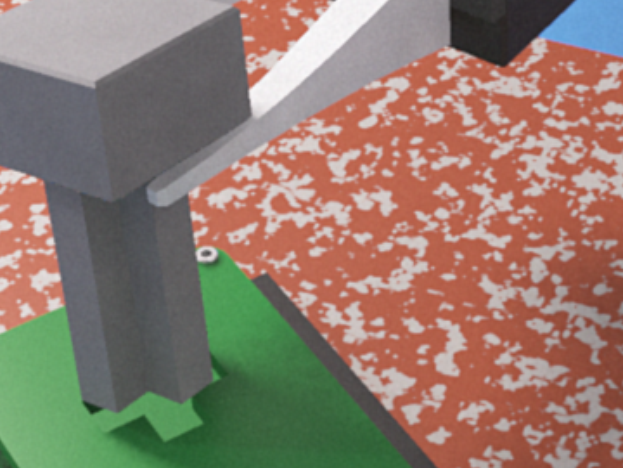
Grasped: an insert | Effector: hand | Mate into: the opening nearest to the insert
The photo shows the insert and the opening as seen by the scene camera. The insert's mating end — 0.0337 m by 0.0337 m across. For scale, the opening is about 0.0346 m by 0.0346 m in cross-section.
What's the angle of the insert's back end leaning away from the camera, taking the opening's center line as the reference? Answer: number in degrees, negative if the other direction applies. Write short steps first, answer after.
Bottom at (147, 376)
50 mm back along its center line: (119, 200)
If it were straight, that would be at (120, 227)
The difference has a component of 30.3 px away from the camera
At about 2.78 px/mm, that's 30.3 / 2.78 = 10.9 mm
Its back end leans asin(10.9 / 50) = 13° that way, so its bottom points toward the camera
Answer: 13

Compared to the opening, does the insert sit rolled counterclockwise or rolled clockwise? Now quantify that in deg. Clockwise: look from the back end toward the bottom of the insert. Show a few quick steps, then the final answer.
Across its bottom, its midline runs from (103, 408) to (189, 346)
Matched to the opening, that would run from (88, 398) to (203, 355)
So it's rolled about 22° counterclockwise
Answer: counterclockwise, 22°

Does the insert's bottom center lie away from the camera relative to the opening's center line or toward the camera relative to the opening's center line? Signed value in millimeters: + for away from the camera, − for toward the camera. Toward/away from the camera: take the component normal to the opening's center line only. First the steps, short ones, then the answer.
Bottom at (147, 376), opening at (155, 388)
Gap along the axis ≈ 3.4 mm
Pushed straight in, it lands at (148, 385)
Its miss has a component of 3.4 px away from the camera
Scale that way ≈ 2.87 px/mm
Offset = 3.4 / 2.87 = 1.2 mm
Answer: 1.2

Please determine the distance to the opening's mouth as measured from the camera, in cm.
50.6 cm

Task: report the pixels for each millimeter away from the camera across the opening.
2.9

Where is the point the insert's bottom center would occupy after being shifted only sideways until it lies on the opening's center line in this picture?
(153, 378)
